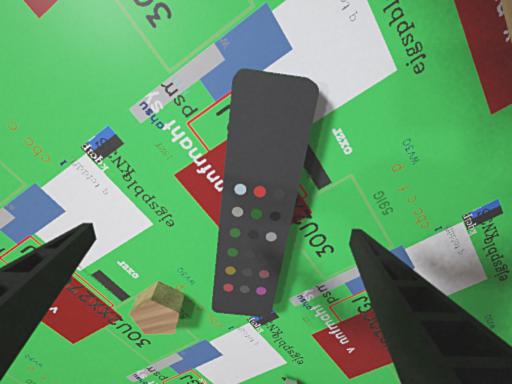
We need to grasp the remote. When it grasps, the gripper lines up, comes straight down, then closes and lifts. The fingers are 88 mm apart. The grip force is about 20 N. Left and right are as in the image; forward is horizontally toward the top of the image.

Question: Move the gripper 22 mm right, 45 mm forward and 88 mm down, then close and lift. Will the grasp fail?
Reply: Yes.

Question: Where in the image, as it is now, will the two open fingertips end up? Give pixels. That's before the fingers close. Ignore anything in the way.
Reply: (193, 68) and (357, 72)

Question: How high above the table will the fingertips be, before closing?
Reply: 10 mm

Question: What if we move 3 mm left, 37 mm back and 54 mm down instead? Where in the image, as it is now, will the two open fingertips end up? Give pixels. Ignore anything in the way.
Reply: (151, 232) and (309, 235)

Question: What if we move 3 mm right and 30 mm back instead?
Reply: (121, 295) and (347, 299)
